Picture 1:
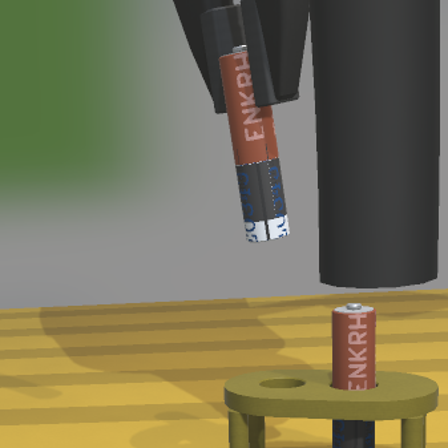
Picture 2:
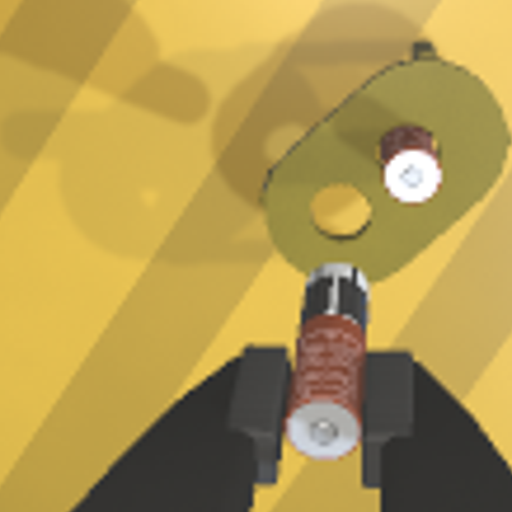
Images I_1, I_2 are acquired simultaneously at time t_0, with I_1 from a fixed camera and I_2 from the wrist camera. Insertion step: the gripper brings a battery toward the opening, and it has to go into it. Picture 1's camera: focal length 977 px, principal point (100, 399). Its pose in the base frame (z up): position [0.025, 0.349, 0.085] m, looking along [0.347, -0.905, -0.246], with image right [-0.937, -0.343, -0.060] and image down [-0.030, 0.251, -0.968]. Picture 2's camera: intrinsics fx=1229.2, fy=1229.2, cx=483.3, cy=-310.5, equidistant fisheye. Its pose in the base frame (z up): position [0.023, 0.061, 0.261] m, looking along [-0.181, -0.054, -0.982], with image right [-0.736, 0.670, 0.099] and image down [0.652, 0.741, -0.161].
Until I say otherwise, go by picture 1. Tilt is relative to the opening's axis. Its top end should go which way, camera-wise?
Away from the camera.

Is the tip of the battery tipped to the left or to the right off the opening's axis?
right

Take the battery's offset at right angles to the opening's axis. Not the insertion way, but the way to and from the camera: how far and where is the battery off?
2.0 mm too close to the camera

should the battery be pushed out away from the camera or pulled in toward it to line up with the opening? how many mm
pushed out away from the camera, 2.0 mm
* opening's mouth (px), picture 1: (282, 382)
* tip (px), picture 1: (268, 238)
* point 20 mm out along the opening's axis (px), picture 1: (281, 305)
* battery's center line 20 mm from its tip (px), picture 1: (256, 155)
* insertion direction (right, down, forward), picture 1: [0.06, 0.97, 0.25]
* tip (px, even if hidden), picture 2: (337, 289)
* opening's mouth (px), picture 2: (340, 213)
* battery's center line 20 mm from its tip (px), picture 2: (331, 346)
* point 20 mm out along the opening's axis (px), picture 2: (338, 241)
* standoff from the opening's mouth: 37.1 mm
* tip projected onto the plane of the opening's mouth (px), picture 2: (340, 230)
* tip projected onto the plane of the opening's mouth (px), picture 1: (270, 384)

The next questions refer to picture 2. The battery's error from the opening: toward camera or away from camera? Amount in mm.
Away from camera, 3.5 mm.

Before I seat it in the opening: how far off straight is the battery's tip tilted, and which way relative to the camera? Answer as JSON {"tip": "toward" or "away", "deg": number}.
{"tip": "toward", "deg": 8}

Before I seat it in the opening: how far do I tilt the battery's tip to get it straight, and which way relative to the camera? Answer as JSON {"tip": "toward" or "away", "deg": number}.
{"tip": "away", "deg": 8}
